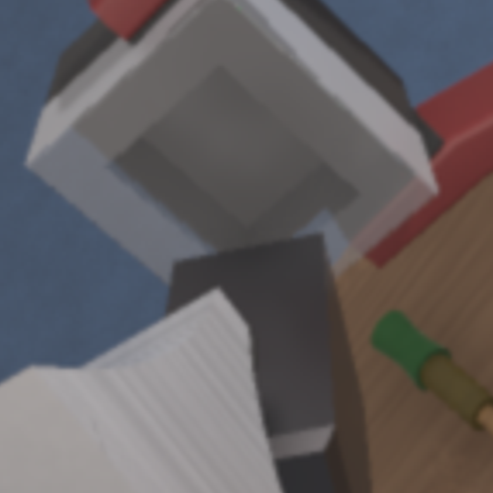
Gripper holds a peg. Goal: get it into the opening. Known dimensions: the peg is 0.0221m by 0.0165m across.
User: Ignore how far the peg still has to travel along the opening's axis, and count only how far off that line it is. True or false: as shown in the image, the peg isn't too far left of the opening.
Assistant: True

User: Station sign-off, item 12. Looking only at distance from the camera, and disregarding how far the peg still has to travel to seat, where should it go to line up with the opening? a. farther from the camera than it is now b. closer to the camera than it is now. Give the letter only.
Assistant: b

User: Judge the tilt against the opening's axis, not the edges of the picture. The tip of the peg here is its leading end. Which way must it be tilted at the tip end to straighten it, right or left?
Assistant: left

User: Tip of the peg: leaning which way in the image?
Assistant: Right

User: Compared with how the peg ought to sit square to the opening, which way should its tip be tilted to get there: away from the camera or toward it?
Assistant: Toward it

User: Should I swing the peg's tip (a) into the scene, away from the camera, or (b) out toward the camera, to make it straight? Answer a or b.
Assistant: b

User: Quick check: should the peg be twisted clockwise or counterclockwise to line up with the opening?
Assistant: counterclockwise
